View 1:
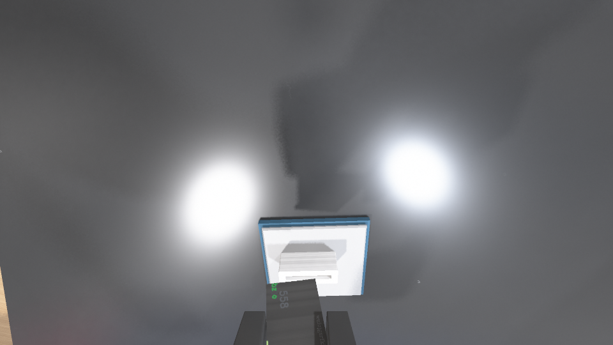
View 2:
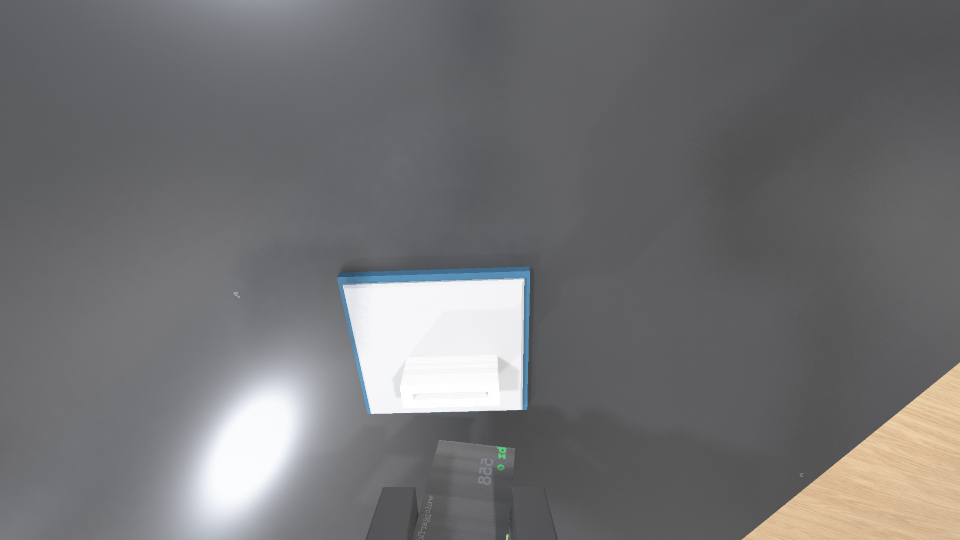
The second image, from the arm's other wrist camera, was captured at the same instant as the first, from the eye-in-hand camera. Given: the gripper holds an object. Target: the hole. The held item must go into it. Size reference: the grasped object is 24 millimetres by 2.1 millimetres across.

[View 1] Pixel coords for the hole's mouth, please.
[308, 277]
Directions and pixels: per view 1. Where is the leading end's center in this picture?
[290, 282]
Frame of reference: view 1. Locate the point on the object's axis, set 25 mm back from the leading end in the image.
[296, 333]
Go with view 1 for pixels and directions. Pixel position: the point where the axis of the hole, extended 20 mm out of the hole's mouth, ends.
[308, 311]
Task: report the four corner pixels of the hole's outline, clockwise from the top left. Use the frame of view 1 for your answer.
[285, 276], [331, 275], [331, 278], [285, 280]
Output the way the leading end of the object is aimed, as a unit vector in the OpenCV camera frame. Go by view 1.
[-0.13, -0.50, 0.86]
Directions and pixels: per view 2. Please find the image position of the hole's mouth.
[450, 395]
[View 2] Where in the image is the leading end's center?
[476, 445]
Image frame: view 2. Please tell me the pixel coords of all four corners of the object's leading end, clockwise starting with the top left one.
[439, 439], [515, 447], [514, 452], [439, 443]
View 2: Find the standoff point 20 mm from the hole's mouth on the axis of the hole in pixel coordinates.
[446, 447]
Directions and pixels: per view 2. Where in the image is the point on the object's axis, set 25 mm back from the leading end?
[463, 523]
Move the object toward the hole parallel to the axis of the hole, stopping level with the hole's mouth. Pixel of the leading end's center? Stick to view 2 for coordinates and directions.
[476, 417]
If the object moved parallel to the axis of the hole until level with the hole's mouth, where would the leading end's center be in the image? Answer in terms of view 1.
[292, 264]
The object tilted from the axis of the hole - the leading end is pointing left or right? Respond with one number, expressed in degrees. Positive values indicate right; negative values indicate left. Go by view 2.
8
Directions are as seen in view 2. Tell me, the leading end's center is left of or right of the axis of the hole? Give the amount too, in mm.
Right, 9.1 mm
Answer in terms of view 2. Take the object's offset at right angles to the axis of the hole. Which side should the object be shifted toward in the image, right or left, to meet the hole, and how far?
Left, 9.1 mm
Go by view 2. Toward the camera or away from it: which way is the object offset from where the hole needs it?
Away
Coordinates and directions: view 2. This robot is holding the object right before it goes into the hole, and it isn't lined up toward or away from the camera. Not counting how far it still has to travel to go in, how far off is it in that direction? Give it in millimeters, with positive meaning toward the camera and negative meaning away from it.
-9.6 mm
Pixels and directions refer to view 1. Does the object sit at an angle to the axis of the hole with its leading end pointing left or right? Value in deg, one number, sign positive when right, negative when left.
-8
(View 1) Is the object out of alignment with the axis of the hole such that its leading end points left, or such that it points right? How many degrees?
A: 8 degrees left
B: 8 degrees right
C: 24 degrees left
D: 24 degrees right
A
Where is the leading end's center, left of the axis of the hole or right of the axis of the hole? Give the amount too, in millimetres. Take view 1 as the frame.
Left, 8.9 mm
